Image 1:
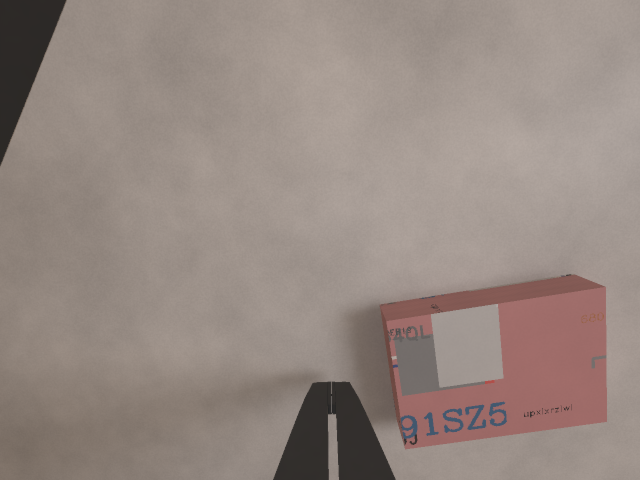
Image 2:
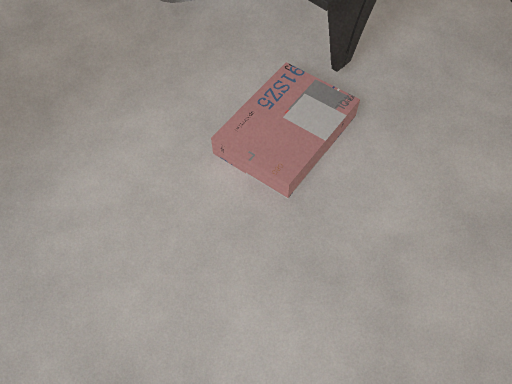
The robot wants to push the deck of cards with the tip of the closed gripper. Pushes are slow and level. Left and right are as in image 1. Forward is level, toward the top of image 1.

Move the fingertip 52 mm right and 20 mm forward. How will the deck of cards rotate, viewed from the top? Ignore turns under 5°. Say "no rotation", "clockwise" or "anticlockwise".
clockwise

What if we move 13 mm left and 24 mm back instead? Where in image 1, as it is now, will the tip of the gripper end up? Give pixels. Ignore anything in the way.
(303, 430)
